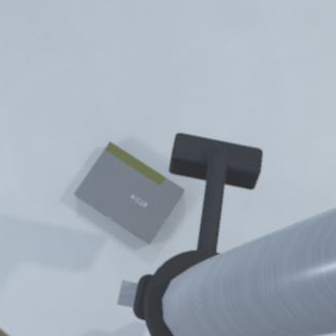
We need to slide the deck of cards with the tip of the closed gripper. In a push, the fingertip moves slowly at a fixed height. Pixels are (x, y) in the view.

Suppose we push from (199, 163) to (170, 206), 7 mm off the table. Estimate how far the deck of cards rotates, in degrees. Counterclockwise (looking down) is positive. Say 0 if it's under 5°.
-24
